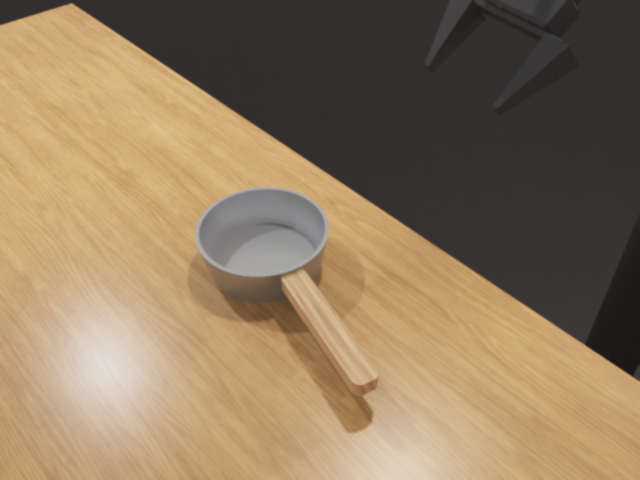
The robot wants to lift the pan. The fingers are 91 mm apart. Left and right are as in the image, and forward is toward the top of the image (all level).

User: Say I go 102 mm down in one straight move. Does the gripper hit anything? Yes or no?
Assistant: No
